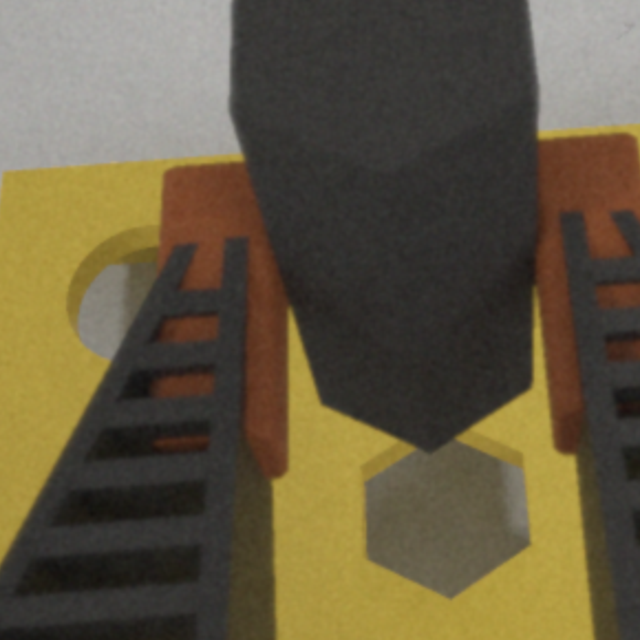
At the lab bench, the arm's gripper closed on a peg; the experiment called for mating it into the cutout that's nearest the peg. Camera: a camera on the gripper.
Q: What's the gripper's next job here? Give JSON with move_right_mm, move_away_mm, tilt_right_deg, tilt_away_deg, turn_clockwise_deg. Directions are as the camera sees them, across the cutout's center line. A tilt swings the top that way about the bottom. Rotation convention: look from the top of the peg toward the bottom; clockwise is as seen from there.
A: {"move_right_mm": -0.1, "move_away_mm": -0.2, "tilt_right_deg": 0, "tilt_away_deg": 0, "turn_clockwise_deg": 0}

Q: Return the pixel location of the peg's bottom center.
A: (423, 341)

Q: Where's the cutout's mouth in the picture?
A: (444, 504)

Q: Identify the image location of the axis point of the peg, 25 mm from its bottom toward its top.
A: (407, 224)

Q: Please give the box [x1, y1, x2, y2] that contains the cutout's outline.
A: [360, 420, 531, 594]

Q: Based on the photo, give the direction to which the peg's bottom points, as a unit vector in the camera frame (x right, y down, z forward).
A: [0.02, 0.51, 0.86]

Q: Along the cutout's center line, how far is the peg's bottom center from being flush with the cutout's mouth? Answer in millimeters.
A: 52.0 mm

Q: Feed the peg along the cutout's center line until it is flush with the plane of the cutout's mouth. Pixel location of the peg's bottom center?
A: (445, 502)

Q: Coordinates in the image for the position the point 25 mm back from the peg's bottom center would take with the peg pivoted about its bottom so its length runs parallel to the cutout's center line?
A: (408, 224)
